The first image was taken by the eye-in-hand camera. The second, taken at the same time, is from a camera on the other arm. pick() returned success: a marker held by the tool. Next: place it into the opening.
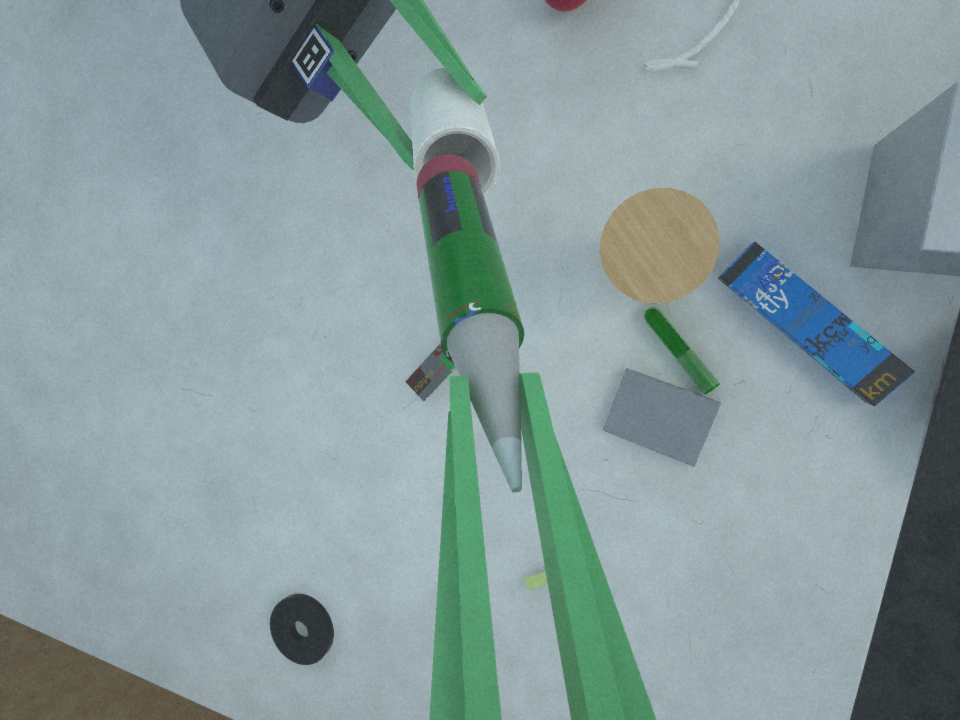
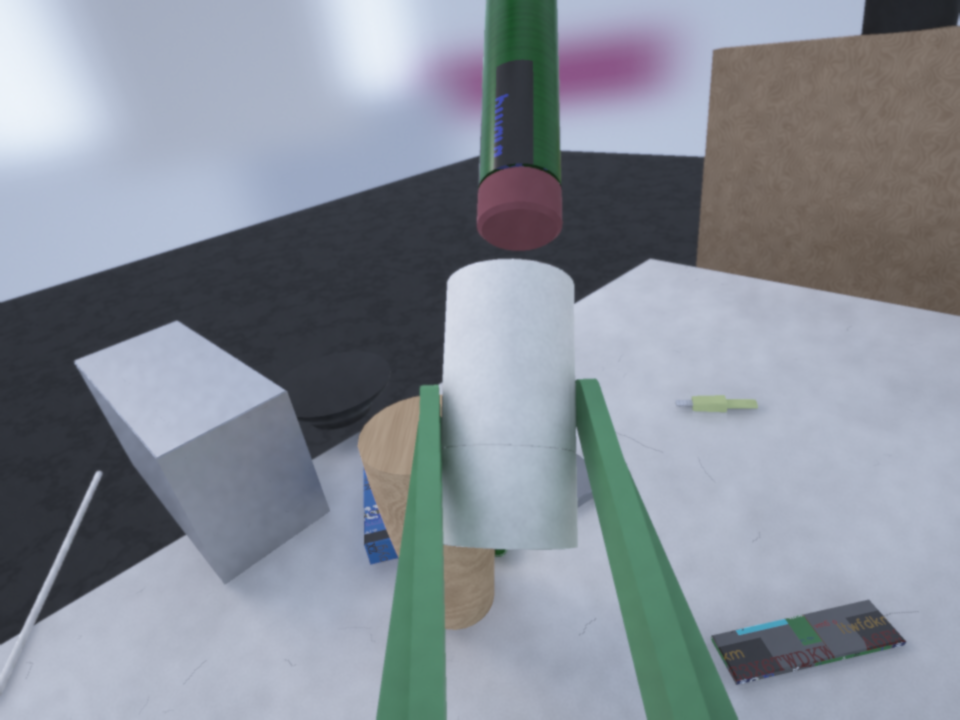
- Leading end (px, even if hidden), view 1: (447, 182)
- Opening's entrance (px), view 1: (457, 169)
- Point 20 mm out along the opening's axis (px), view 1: (463, 202)
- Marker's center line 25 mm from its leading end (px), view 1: (458, 232)
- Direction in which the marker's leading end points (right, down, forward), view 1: [-0.16, -0.73, 0.66]
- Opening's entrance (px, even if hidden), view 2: (510, 285)
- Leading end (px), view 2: (519, 231)
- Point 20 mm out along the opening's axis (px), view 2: (511, 200)
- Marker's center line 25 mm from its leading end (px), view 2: (520, 133)
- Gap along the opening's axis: 11 mm
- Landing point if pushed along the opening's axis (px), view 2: (518, 278)
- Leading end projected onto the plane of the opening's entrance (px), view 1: (444, 165)

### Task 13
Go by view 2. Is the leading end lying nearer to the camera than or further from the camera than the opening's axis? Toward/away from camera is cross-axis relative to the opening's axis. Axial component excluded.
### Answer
Nearer

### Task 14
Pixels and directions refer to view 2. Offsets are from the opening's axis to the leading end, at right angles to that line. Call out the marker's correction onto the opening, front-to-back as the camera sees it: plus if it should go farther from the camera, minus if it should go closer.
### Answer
+4 mm

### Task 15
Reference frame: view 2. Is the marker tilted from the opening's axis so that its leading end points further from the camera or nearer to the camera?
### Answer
Nearer

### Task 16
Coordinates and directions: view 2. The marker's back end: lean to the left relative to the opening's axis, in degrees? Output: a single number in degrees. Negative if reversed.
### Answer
0
